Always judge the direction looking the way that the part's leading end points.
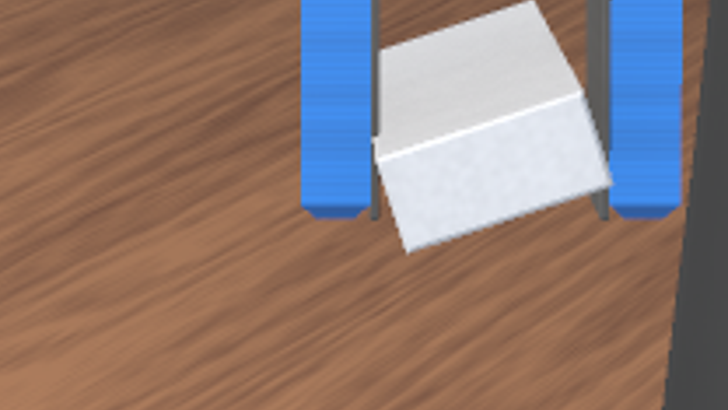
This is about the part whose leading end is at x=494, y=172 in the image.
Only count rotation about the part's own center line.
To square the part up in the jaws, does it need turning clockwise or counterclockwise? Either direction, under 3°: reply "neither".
Counterclockwise

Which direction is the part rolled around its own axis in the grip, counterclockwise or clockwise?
Clockwise

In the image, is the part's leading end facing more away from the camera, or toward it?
Toward
